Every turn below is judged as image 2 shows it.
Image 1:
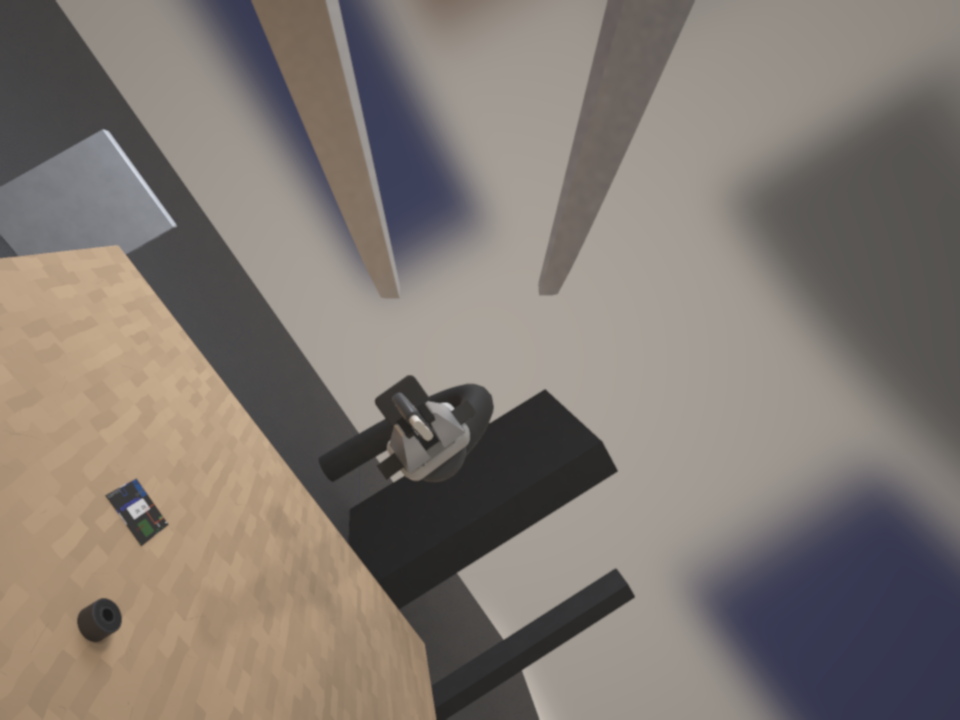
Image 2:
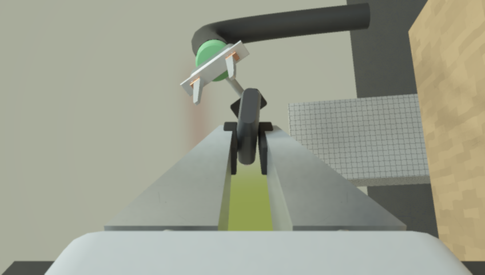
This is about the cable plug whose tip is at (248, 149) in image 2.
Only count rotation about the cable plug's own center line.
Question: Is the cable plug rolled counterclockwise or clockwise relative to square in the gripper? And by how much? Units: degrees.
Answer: clockwise, 6 deg

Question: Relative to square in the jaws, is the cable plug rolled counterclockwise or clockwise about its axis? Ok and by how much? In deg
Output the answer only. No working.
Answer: clockwise, 6 deg
